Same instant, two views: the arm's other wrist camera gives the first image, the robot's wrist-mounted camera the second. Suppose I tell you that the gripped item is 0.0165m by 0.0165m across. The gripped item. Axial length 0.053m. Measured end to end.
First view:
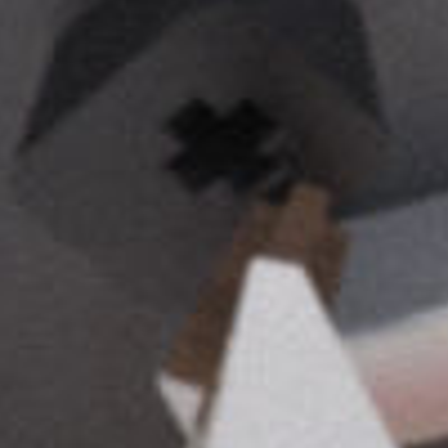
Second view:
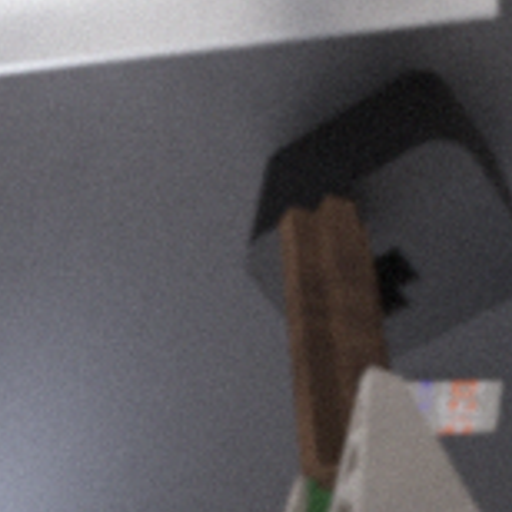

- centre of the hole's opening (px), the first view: [221, 151]
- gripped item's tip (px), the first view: [299, 231]
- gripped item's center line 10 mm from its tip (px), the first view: [290, 253]
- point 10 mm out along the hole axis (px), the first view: [220, 188]
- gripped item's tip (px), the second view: [323, 225]
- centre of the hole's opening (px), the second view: [369, 283]
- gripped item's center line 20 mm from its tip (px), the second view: [333, 307]
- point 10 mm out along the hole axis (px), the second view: [371, 310]
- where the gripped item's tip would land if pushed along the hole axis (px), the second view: [323, 217]
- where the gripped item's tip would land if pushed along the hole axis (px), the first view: [299, 220]
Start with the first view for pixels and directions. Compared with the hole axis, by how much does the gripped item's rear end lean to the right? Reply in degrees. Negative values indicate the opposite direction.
-10
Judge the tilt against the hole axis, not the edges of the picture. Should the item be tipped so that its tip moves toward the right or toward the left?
Its tip should move toward the left.
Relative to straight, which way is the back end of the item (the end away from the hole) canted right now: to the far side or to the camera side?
Camera side
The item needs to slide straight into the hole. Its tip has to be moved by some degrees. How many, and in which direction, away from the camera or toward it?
19 degrees, toward the camera.
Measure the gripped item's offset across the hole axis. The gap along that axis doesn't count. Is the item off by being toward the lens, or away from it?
Away from the lens, 14.4 mm.
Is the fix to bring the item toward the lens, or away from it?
Toward the lens, 14.4 mm.
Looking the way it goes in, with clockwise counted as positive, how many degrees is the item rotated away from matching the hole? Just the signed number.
-31
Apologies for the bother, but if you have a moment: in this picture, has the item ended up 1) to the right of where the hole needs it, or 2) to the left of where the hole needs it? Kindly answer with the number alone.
1
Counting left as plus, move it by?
12.3 mm
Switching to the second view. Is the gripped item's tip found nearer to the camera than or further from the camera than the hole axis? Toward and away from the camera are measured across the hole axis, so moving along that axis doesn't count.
nearer
